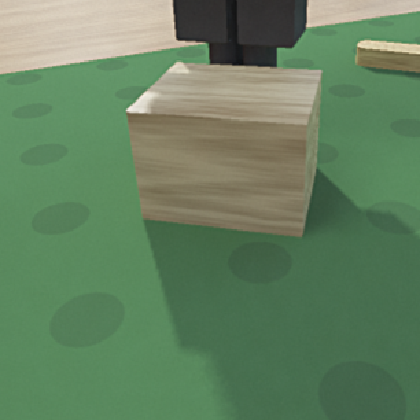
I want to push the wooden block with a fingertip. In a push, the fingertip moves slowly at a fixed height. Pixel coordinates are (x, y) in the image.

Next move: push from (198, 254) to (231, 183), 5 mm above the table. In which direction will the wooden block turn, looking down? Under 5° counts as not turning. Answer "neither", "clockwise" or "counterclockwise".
neither
